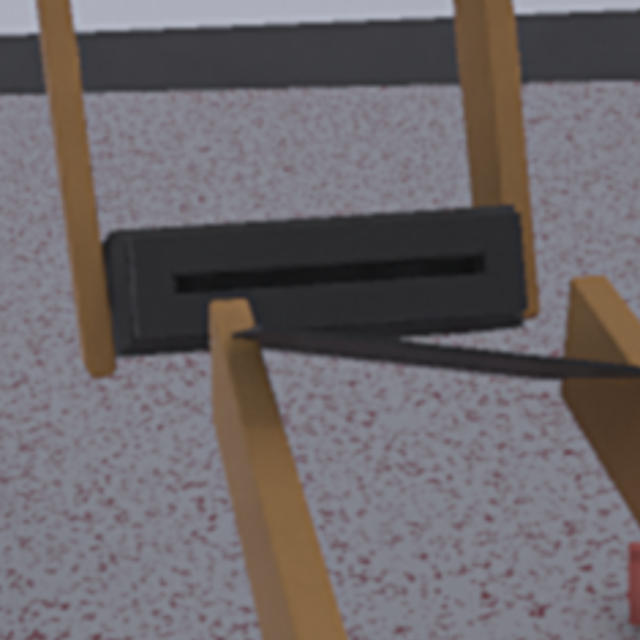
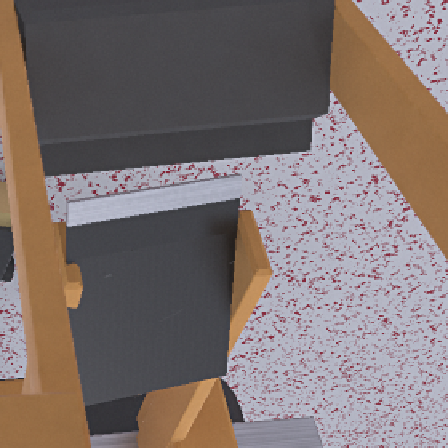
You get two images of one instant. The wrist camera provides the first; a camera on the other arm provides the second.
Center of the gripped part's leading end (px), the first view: (371, 359)
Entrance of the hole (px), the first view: (331, 274)
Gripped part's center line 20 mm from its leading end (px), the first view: (419, 355)
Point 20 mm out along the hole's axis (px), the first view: (379, 257)
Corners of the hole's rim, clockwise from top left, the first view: (175, 275), (485, 255), (486, 273), (176, 294)
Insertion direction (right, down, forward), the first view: [-0.06, 0.03, 1.00]
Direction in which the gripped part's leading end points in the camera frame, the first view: [-0.02, 0.03, 1.00]
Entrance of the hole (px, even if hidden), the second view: (167, 148)
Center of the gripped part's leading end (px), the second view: (156, 187)
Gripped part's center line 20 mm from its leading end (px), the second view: (151, 299)
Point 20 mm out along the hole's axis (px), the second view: (166, 270)
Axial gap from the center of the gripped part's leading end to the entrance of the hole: 10.8 mm
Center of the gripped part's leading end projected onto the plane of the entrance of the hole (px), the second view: (156, 123)
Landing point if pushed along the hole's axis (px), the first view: (346, 361)
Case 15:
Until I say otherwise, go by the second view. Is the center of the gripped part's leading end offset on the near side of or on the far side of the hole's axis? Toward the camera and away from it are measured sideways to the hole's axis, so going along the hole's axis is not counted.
Far side
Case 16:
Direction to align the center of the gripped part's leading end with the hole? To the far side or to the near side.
Near side
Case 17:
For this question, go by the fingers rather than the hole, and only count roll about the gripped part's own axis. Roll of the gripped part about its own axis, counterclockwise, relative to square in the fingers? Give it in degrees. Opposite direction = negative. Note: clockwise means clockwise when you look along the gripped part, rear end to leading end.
-10
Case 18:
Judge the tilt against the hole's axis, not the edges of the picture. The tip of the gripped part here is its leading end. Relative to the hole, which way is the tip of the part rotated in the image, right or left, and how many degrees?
Right, 2 degrees
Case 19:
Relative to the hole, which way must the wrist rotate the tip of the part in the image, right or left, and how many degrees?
Left, 2 degrees
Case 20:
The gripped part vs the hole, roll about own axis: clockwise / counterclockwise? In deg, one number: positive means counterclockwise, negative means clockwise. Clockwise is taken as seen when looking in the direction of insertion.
-10
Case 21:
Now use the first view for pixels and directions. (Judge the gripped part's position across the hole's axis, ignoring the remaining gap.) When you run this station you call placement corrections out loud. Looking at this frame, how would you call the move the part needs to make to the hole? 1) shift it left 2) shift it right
1
